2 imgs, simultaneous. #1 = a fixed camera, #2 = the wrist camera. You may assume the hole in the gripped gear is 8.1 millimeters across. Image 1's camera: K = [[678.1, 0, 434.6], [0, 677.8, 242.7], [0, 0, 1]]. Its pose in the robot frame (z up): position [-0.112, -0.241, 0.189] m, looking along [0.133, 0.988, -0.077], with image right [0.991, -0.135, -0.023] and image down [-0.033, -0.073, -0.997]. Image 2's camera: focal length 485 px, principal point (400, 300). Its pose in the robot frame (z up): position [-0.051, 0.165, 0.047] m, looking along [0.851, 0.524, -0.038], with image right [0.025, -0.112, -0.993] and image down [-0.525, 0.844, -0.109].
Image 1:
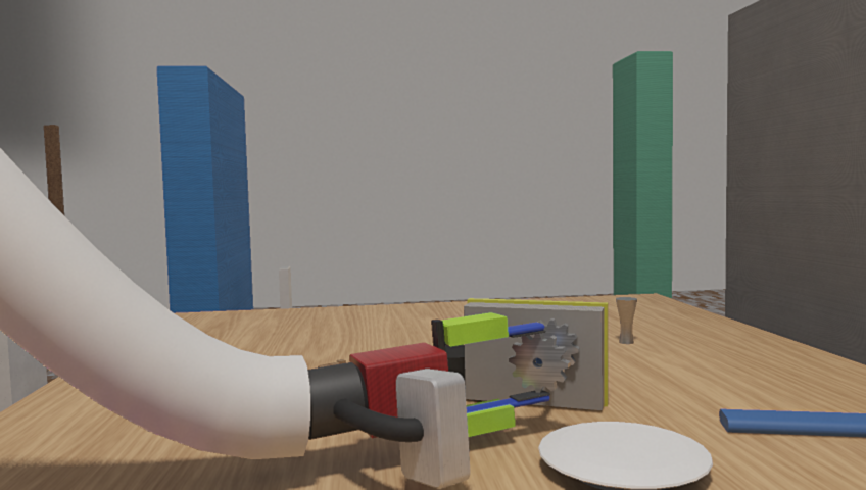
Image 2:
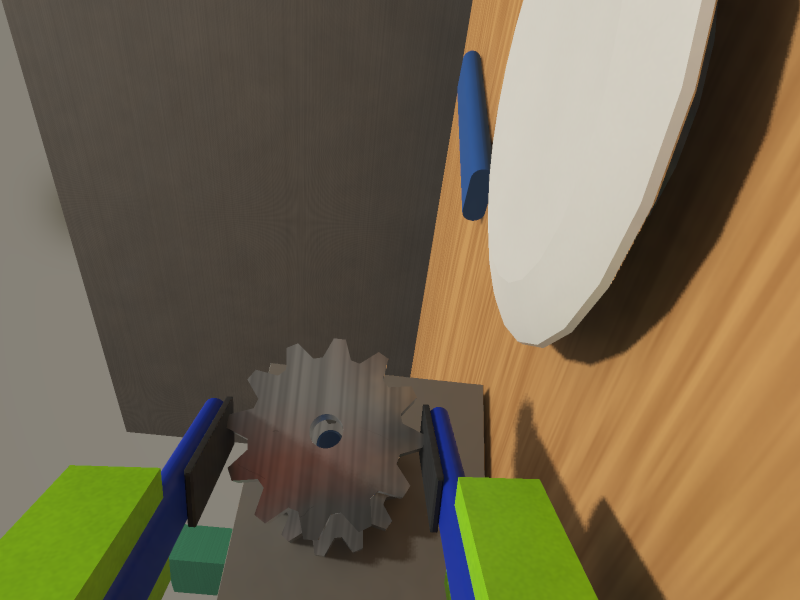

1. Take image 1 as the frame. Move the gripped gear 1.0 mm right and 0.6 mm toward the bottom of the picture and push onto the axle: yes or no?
No. That move goes the wrong way. Tilt the gripped gear's tail end 6° right, pivoting on its leading end. Shift the gripped gear 1.0 mm left and 0.6 mm toward the bottom of the picture. Then push it straight on.
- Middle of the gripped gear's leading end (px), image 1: (540, 360)
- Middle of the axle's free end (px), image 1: (539, 360)
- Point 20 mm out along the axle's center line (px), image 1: (534, 367)
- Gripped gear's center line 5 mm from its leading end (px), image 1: (538, 362)
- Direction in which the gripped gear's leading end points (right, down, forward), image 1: [0.44, -0.08, 0.90]
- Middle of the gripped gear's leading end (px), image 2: (327, 435)
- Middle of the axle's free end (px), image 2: (330, 442)
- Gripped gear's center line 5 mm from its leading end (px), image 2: (326, 432)
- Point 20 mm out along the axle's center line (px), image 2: (327, 419)
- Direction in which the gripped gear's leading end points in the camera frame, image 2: [-0.08, 0.41, 0.91]
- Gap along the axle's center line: 2.8 mm
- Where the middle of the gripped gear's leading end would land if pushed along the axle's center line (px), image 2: (328, 438)
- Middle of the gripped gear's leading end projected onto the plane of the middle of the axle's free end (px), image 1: (541, 359)
